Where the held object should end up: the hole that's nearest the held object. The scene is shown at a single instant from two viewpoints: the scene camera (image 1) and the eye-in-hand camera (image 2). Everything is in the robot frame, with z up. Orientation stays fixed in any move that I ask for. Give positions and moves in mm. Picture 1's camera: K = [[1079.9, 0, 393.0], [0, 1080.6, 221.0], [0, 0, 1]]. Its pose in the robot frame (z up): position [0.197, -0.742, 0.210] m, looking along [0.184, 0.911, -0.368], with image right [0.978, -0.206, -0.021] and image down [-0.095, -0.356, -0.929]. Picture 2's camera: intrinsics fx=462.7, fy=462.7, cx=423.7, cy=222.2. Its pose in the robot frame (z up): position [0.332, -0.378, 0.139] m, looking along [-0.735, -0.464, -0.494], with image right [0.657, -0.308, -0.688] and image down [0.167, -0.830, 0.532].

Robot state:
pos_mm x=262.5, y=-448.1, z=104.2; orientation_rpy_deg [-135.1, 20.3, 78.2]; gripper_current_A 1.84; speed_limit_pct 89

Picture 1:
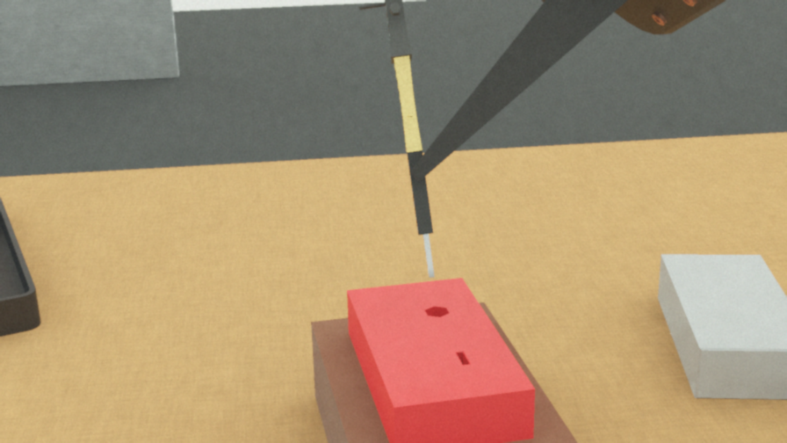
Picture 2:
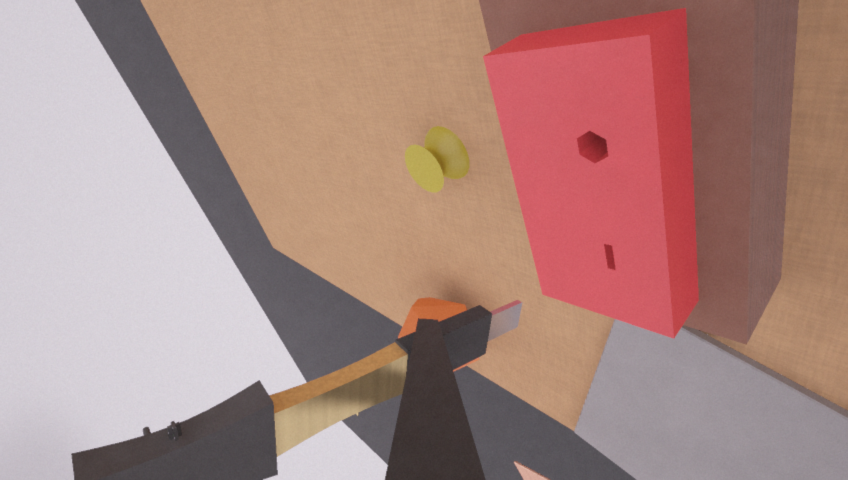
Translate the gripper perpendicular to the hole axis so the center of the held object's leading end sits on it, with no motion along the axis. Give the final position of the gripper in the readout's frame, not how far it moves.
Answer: x=272.2, y=-448.0, z=104.2
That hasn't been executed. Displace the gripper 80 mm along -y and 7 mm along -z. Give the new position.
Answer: x=262.5, y=-528.1, z=97.2
